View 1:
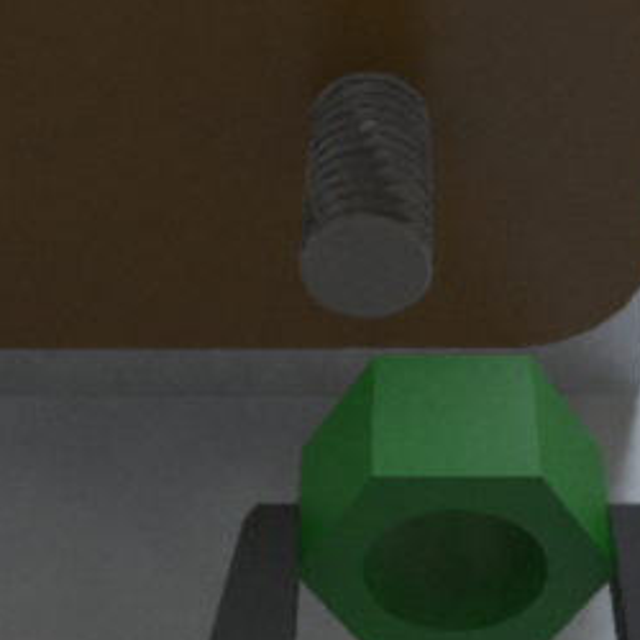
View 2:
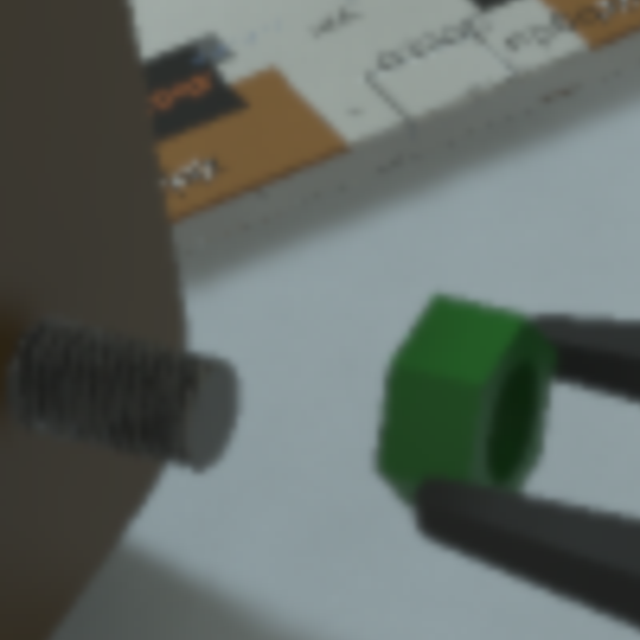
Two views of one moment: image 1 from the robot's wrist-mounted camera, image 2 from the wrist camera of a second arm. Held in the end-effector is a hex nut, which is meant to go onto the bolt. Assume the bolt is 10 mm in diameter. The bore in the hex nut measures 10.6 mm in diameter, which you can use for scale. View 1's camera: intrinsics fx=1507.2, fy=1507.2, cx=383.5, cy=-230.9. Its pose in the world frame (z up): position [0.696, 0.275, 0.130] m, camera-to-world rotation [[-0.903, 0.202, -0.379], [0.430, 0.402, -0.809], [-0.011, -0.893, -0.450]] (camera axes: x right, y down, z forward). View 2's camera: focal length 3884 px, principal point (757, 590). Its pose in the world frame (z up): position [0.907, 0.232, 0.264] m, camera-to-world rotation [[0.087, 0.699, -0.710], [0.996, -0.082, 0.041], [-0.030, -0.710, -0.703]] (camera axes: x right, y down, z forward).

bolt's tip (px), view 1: (366, 271)
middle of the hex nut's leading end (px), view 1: (450, 445)
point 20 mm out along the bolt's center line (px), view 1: (360, 519)
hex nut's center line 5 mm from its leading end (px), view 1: (453, 517)
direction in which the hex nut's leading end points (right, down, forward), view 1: [0.01, -0.45, 0.89]
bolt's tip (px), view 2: (215, 416)
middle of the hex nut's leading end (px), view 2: (418, 400)
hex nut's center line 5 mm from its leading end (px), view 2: (473, 413)
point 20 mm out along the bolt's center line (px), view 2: (434, 470)
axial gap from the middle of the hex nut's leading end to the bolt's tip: 16.2 mm
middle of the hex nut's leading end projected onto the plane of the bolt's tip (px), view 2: (242, 357)
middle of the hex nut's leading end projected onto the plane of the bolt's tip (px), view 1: (443, 252)
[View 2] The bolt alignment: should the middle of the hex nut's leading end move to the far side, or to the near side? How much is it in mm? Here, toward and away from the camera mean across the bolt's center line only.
2.5 mm to the near side
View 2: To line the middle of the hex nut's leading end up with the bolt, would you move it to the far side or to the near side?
near side
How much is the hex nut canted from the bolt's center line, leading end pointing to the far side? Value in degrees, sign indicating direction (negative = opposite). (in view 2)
0
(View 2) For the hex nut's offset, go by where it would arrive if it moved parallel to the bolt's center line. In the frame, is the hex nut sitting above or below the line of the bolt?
Above
